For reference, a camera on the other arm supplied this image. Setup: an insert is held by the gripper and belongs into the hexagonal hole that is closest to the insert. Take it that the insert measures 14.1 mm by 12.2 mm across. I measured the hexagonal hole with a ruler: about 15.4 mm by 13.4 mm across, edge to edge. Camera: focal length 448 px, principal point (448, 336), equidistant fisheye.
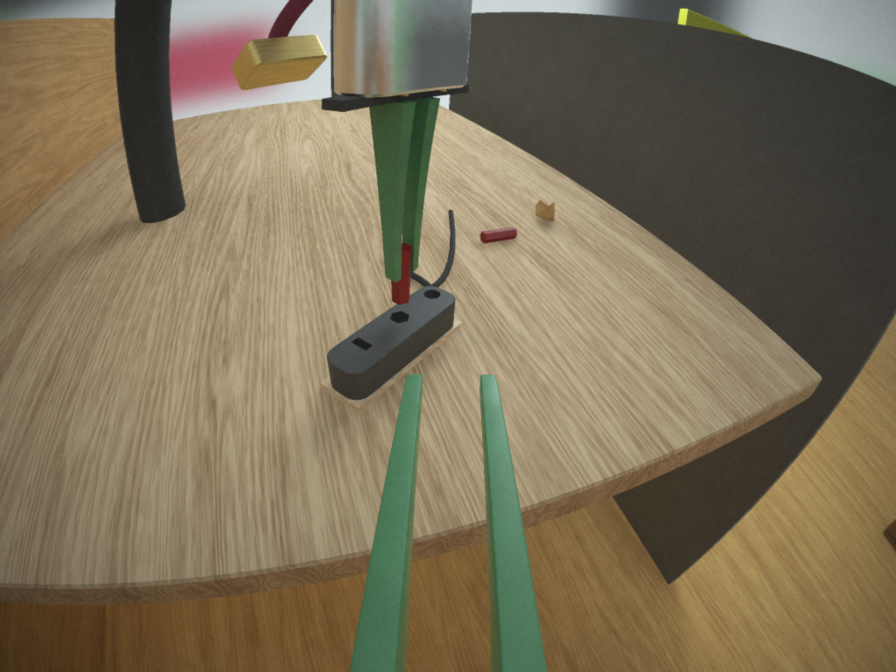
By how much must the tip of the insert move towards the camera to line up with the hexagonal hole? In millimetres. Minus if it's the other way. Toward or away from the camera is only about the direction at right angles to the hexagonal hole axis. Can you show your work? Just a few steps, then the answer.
Tip at (400, 299), hexagonal hole at (399, 317)
Gap along the axis ≈ 14.6 mm
Pushed straight in, it lands at (400, 315)
Its miss has a component of 1.3 px further from the camera
Scale that way ≈ 0.8 px/mm
Offset = 1.3 / 0.8 = 1.6 mm
Final answer: +1.6
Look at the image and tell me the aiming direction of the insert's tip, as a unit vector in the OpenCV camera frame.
[-0.07, 0.77, 0.63]
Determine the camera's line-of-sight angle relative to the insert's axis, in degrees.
55 degrees
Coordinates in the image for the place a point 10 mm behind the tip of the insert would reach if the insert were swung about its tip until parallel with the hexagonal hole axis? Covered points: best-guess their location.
(400, 287)
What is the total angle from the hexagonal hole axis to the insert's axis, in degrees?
1 degree
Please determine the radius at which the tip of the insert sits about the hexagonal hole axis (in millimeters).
1.9 mm
